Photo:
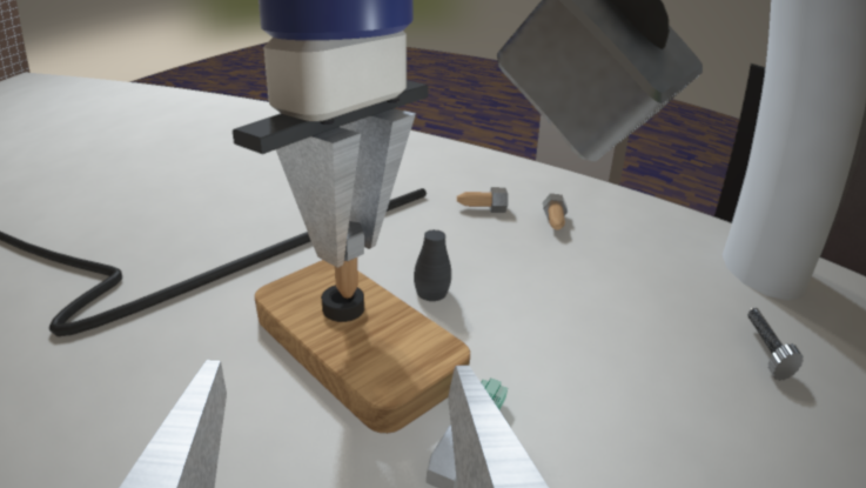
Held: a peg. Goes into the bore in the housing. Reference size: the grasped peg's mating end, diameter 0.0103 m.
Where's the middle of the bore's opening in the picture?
(342, 295)

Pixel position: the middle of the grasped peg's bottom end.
(347, 295)

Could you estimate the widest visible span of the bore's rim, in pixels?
23

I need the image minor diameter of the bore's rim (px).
14

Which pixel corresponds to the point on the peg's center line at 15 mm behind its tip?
(346, 267)

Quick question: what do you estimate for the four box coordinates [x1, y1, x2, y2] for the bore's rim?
[331, 288, 354, 302]

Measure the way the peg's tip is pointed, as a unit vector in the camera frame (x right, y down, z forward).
[0.03, 0.82, 0.58]

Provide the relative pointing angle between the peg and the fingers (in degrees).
0.0

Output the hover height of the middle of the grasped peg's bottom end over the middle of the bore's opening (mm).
2

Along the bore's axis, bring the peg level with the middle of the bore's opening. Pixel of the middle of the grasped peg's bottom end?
(347, 298)

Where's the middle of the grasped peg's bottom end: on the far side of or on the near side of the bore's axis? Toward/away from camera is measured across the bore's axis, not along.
Near side

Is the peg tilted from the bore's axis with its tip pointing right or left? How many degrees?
0.0°

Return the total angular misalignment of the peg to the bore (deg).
0.0
